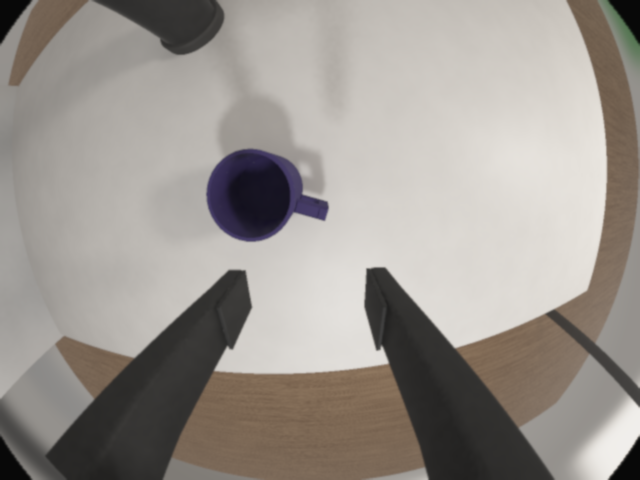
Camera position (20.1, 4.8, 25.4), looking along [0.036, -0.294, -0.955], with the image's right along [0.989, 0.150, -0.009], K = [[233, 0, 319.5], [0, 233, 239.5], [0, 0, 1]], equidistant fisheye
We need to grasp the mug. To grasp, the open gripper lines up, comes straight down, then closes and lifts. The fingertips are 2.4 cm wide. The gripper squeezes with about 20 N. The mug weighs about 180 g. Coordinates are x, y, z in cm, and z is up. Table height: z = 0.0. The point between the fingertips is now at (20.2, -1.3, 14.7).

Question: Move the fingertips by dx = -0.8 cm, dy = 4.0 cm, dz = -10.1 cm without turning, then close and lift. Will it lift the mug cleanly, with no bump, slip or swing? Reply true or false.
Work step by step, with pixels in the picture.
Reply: Open fingertips: (276, 193) and (345, 191)
Their height above the table: 4.6 cm
Way in: clear.
The fingers overlap it by 3.0 cm from their tips.
Width at the pads: 1.8 cm
Once gripped, the pads press on it about 10° from head-on.
Weight: about 180 g
Center of mass: (267, 192), 3.3 cm horizontally from the middle of where it's gripped
The pads can hold that.
Answer: true

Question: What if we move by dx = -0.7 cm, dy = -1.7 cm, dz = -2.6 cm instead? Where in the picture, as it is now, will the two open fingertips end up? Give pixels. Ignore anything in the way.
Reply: (249, 290) and (341, 290)

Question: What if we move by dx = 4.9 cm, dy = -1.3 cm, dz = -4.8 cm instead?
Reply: (331, 282) and (410, 278)

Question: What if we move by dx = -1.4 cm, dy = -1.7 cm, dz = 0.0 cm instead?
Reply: (226, 309) and (332, 311)

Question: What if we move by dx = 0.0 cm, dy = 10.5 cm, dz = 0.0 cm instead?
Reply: (271, 83) and (402, 84)
